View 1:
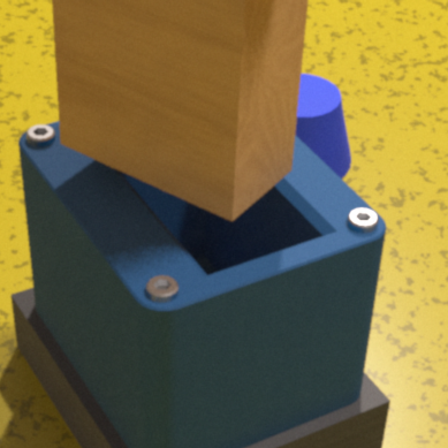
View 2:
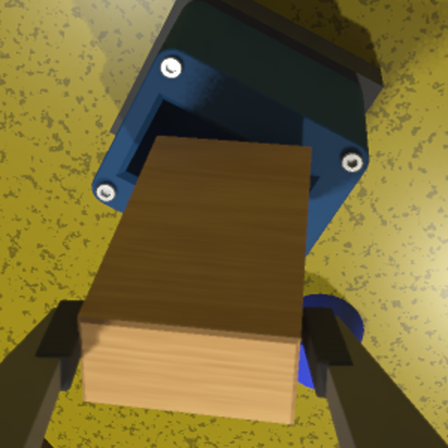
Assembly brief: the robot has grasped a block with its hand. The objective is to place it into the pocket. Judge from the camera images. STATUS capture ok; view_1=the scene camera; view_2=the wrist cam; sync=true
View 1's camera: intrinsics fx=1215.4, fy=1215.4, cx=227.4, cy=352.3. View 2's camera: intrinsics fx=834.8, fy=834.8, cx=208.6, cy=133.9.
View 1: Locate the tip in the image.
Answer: (175, 160)
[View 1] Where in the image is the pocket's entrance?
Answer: (208, 183)
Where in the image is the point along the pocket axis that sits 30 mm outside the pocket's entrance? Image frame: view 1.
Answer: (211, 64)
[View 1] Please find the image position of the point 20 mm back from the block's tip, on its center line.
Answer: (176, 80)
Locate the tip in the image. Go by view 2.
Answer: (233, 174)
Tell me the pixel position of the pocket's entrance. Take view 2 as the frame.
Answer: (216, 176)
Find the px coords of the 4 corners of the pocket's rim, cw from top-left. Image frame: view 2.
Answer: (162, 101), (311, 178), (266, 246), (123, 173)
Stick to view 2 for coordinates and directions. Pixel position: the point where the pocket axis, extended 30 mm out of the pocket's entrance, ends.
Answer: (203, 226)
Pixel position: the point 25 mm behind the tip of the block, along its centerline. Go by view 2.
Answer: (223, 217)
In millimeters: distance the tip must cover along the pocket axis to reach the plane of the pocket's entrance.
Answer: 6 mm
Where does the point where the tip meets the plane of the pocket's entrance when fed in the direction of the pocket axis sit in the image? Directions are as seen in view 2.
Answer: (235, 164)
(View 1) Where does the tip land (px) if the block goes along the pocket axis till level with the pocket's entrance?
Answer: (175, 184)
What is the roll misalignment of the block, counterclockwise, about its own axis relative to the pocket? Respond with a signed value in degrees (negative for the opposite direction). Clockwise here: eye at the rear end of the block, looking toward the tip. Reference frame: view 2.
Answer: 26
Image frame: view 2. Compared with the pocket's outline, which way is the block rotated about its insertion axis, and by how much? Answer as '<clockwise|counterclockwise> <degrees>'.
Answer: counterclockwise 26
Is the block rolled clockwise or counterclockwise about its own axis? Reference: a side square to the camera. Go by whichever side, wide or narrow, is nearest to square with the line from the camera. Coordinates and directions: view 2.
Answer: counterclockwise
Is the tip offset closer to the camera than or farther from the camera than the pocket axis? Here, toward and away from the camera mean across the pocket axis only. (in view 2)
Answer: closer
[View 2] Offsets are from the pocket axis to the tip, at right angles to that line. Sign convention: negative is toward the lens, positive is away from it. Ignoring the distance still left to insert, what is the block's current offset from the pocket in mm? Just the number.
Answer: -6
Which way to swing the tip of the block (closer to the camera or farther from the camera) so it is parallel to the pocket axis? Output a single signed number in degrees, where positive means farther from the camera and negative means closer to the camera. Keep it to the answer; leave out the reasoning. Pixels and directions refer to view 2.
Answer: 1
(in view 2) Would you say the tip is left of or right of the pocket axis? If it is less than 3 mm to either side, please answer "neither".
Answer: right
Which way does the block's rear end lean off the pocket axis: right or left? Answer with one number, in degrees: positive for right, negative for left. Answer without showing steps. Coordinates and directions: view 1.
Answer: 1
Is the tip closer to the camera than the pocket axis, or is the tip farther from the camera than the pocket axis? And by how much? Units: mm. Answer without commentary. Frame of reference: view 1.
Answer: 0 mm
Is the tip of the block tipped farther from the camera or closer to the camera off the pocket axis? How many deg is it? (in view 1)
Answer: 0 degrees
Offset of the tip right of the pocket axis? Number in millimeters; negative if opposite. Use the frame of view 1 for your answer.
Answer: -7
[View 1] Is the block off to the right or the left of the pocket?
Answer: It's off to the left.
